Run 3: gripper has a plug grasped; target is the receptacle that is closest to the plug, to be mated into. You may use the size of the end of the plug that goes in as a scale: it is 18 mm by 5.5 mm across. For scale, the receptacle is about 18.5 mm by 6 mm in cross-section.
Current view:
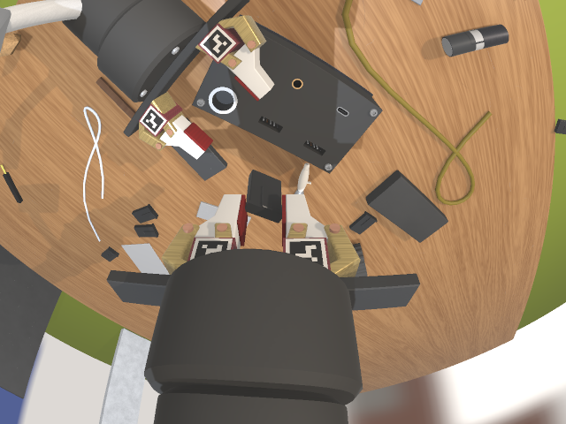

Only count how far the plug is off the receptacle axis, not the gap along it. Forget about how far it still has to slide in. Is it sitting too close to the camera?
No

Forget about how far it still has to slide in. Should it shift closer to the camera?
Yes

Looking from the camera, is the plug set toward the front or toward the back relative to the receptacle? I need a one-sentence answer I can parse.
It is set toward the back.

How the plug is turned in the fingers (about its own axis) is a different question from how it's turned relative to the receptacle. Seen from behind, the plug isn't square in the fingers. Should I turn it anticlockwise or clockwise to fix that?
anticlockwise

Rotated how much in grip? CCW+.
-29°

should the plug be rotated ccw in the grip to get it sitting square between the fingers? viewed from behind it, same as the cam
yes

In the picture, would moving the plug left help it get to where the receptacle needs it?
No
